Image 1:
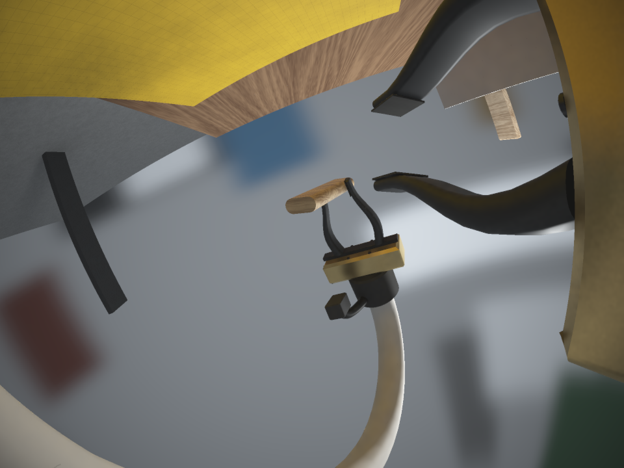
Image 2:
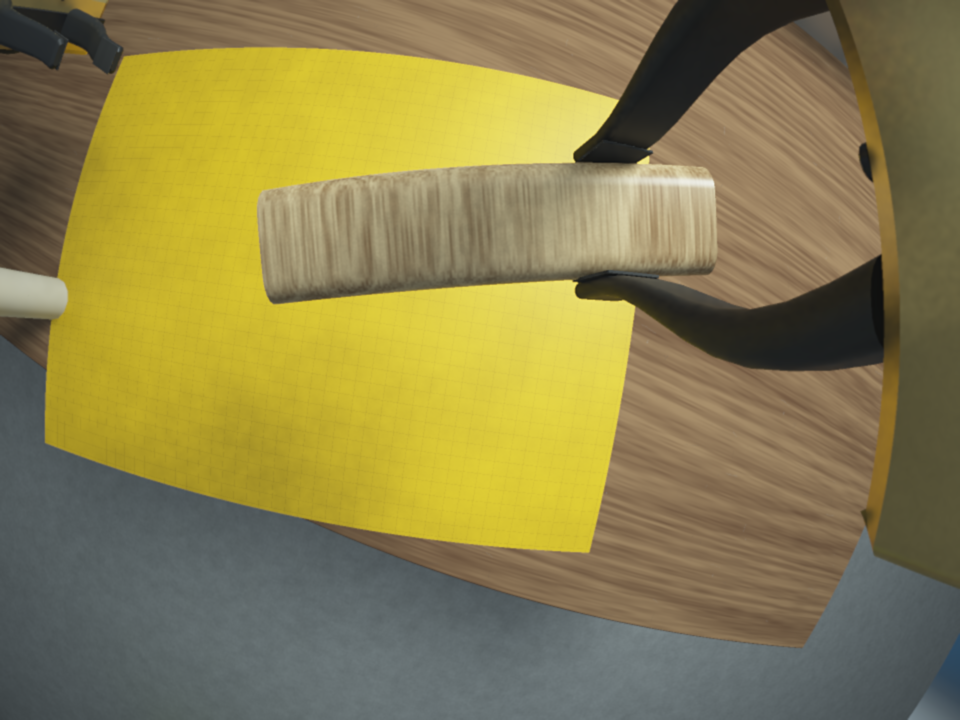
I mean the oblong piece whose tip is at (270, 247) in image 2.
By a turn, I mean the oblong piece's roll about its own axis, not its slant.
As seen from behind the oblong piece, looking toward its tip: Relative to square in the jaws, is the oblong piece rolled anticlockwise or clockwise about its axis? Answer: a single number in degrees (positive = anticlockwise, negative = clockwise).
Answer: 11
